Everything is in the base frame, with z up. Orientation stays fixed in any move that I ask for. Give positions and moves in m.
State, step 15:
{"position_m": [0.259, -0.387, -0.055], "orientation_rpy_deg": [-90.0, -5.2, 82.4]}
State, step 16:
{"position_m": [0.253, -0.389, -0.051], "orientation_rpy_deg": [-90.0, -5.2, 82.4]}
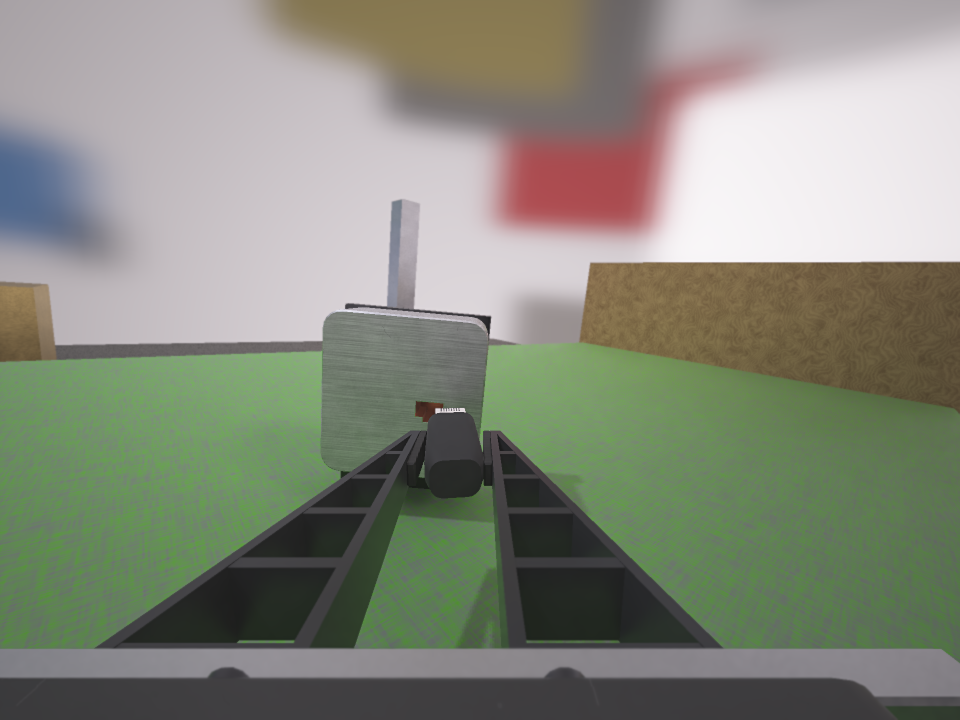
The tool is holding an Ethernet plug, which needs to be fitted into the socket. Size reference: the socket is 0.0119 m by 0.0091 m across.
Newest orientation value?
[-90.0, -5.2, 82.4]
